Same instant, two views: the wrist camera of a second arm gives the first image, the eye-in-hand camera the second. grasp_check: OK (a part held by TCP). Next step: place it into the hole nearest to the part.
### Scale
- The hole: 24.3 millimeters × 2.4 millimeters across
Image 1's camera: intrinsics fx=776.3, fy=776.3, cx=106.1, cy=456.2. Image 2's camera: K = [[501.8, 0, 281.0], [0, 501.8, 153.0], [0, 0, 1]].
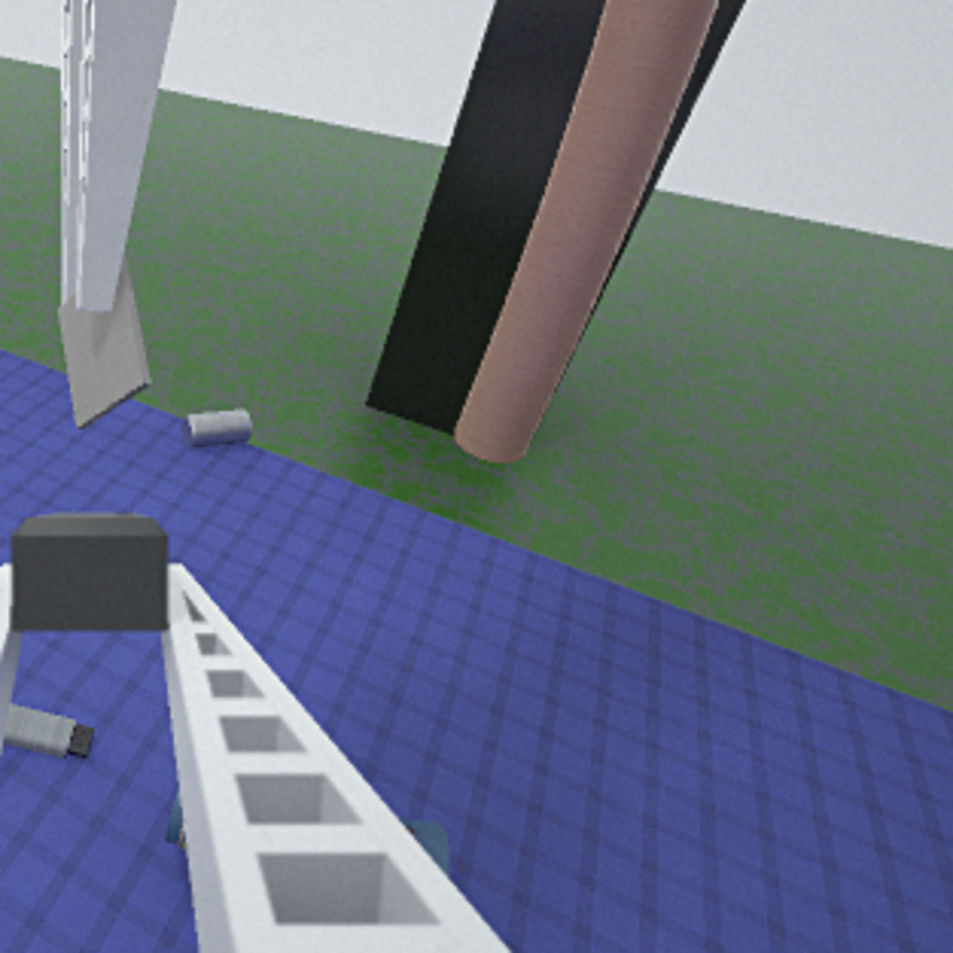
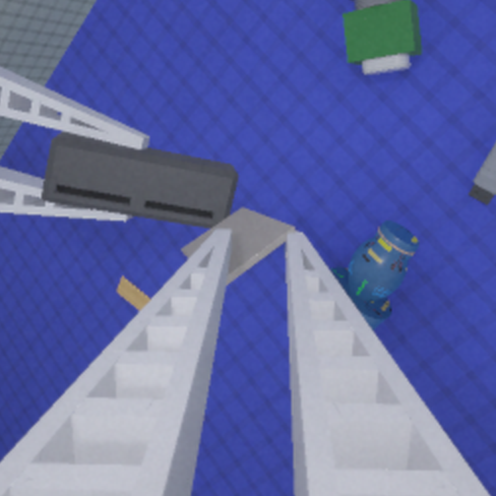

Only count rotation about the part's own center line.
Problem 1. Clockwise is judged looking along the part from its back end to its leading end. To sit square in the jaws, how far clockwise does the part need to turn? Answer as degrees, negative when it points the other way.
29
